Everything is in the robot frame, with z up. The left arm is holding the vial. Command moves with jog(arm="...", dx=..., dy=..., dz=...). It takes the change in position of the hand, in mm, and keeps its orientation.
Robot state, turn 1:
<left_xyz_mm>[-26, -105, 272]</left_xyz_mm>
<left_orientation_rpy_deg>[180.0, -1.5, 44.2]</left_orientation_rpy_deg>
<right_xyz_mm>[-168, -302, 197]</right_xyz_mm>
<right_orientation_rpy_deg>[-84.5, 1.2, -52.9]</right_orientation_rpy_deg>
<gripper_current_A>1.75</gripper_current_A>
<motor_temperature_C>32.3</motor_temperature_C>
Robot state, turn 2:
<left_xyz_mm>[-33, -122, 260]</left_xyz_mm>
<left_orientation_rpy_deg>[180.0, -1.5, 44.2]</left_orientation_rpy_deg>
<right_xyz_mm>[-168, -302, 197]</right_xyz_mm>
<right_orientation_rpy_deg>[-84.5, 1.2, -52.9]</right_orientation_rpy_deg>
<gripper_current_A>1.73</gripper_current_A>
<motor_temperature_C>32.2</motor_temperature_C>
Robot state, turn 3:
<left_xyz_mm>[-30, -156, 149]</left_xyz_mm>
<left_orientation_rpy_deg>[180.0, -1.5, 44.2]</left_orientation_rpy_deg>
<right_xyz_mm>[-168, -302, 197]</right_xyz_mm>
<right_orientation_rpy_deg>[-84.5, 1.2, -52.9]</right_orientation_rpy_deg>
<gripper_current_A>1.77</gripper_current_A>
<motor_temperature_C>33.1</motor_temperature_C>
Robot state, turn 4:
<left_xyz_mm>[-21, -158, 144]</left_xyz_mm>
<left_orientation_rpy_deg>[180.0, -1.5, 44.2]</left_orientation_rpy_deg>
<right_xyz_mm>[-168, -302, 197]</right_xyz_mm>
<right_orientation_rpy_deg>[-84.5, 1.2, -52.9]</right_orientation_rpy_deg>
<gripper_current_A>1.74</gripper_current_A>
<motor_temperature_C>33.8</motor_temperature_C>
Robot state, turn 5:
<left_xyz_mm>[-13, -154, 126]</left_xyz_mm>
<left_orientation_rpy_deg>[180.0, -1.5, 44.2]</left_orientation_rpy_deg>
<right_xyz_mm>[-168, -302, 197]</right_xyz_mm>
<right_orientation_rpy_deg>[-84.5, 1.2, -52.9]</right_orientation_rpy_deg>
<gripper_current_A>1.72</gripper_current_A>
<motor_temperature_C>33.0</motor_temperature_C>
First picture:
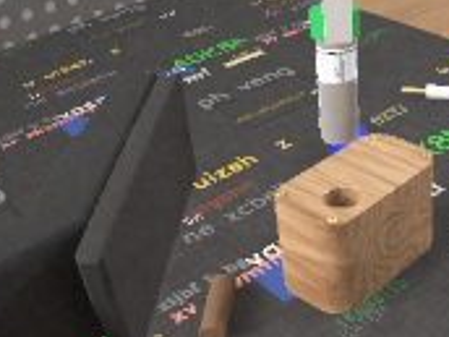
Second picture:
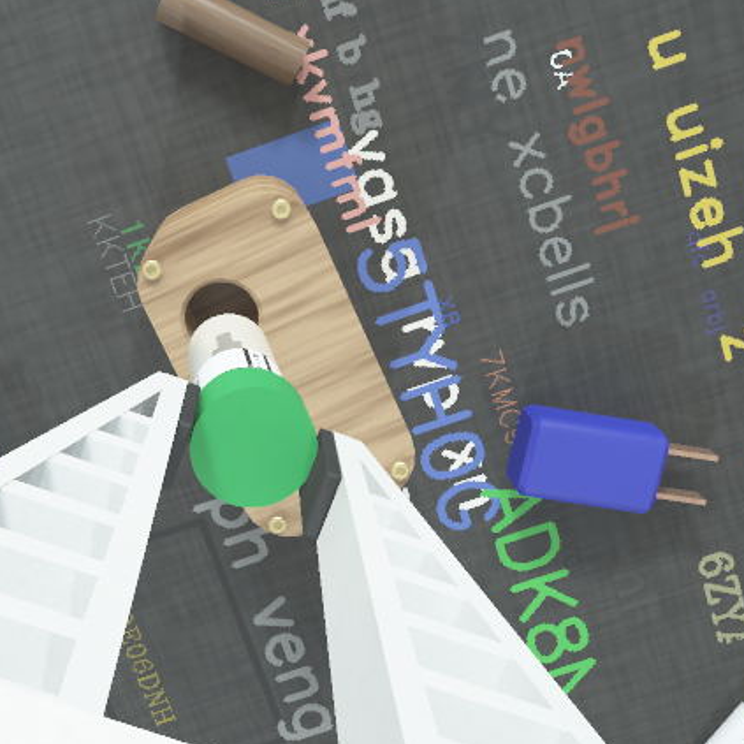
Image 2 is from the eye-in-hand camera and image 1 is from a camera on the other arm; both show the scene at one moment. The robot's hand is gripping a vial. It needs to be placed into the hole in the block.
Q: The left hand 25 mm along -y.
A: jog(arm="left", dx=0, dy=-25, dz=0)
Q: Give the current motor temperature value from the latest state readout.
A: 33.0 C
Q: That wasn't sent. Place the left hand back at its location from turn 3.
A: jog(arm="left", dx=-17, dy=-2, dz=23)
